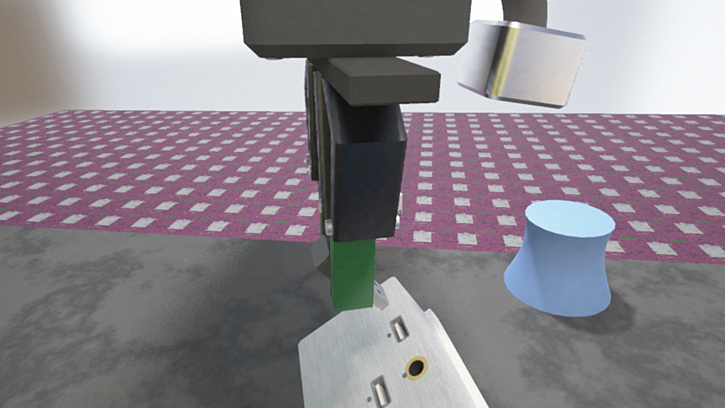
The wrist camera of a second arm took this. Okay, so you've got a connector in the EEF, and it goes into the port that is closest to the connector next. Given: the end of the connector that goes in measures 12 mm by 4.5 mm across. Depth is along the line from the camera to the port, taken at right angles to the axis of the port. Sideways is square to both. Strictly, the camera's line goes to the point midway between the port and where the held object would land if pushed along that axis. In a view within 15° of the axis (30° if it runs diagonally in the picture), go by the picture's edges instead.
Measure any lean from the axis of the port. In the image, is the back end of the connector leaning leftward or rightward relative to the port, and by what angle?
Leftward, 9°

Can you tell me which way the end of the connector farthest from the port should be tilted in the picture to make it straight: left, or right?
Right

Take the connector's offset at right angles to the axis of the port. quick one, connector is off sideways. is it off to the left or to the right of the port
to the right
